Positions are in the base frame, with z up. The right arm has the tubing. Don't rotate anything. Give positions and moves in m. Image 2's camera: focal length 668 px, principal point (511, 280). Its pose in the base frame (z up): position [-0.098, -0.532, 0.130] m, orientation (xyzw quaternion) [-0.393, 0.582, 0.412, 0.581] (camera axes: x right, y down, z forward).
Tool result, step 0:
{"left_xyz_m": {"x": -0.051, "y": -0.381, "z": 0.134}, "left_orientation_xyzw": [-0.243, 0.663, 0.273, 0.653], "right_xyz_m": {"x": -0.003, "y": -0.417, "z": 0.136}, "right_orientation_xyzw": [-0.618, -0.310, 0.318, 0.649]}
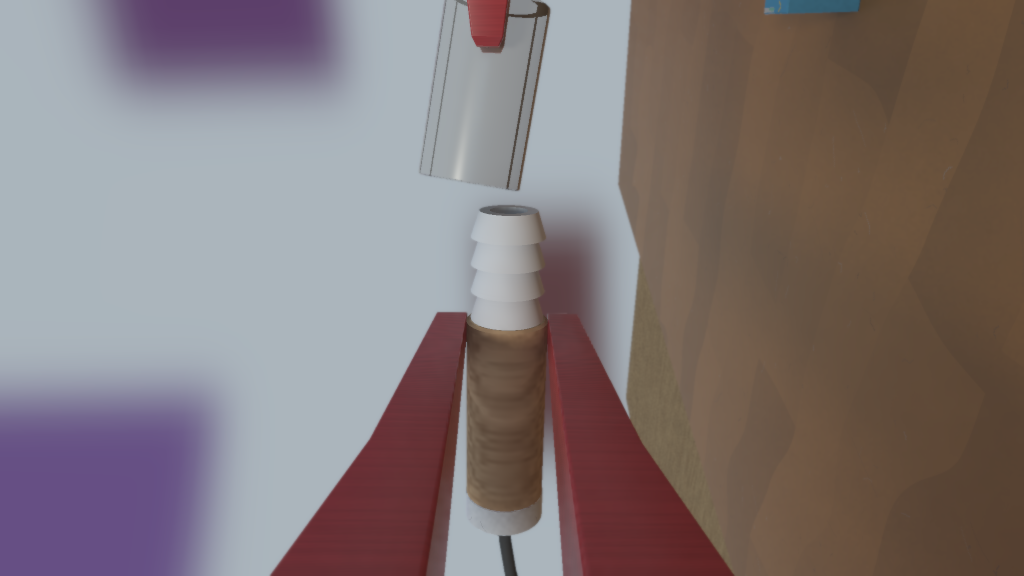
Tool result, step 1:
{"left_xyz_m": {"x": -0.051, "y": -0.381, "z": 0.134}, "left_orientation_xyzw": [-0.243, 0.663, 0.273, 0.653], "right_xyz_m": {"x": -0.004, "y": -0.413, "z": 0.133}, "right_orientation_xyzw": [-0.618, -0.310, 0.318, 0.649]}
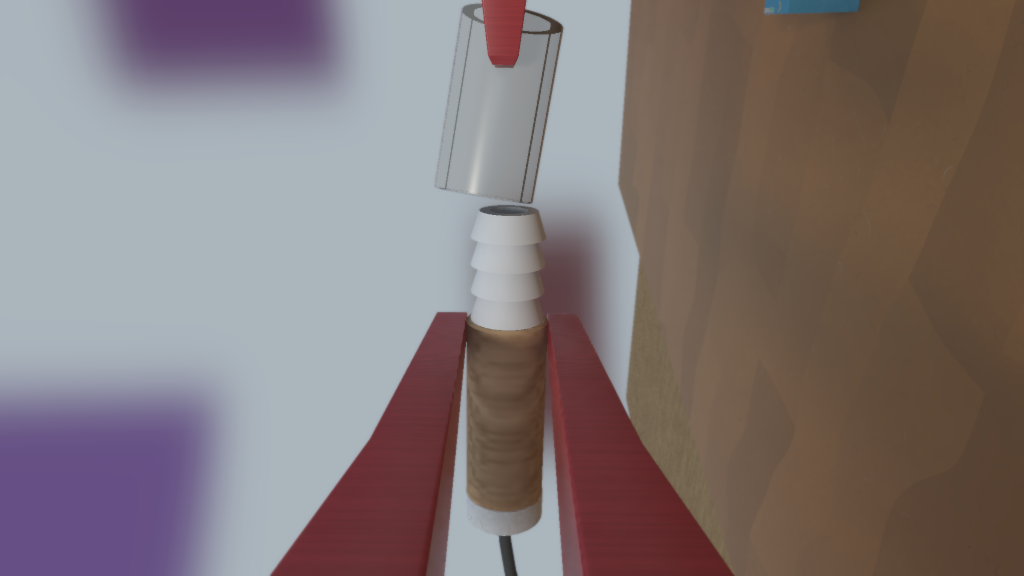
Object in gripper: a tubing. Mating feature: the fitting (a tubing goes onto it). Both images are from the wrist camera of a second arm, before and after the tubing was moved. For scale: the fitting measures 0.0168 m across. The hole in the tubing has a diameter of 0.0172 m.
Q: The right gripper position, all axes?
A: {"x": -0.004, "y": -0.413, "z": 0.133}
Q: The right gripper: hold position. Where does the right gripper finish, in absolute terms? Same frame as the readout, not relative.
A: {"x": -0.004, "y": -0.413, "z": 0.133}
